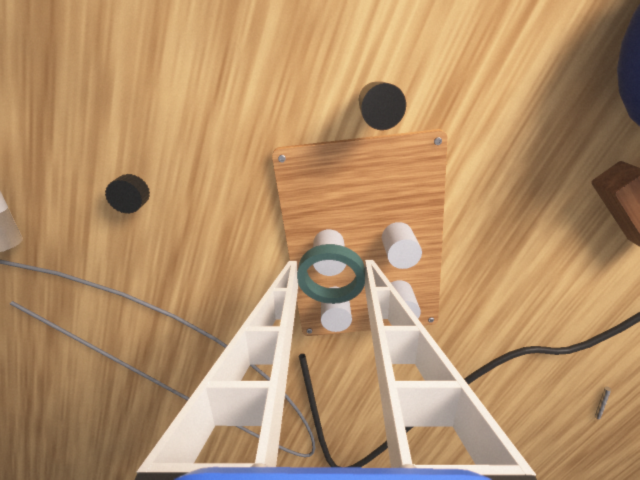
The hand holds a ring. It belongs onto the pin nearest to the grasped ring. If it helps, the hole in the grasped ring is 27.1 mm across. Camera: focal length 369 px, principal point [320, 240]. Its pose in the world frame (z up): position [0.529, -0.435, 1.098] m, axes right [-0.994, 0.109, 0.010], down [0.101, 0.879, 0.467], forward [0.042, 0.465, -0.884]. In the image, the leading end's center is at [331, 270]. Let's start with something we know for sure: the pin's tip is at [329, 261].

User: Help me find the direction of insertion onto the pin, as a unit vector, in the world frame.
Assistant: [0.00, 0.00, -1.00]

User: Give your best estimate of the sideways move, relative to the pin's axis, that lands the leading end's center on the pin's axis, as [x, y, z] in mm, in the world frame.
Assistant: [0.9, 5.2, 0.0]

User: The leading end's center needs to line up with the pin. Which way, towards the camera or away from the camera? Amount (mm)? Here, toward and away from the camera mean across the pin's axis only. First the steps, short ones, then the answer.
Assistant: Leading end at [331, 270], pin at [329, 261]
Gap along the axis ≈ 17.3 mm
Pushed straight on, it lands at [330, 254]
Its miss has a component of 7.7 px towards the camera
Scale that way ≈ 1.47 px/mm
Offset = 7.7 / 1.47 = 5.2 mm
Final answer: Away, 5.2 mm

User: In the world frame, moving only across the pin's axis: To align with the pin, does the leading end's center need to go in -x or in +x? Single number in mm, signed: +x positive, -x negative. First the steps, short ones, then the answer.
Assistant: Move right ≈ -0.7 mm, along [-1.00, 0.04, 0.00]
Move away from the camera ≈ 5.3 mm, along [0.04, 1.00, 0.00]
x: -0.7 × -1.0 + 5.3 × 0.04 = 0.9 mm
Final answer: 0.9

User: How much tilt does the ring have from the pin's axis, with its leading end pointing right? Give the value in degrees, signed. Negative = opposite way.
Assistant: 6

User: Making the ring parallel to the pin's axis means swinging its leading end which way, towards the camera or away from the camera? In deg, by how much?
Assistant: Away, 9 deg

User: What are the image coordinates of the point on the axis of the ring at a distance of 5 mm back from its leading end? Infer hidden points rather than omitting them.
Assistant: [331, 276]

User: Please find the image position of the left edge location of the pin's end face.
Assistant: [313, 262]

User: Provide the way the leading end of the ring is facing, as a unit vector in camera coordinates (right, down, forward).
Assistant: [0.09, -0.60, 0.80]

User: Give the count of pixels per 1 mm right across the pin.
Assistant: 1.7

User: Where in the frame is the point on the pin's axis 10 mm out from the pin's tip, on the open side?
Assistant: [330, 271]

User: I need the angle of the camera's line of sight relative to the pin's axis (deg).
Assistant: 31 deg
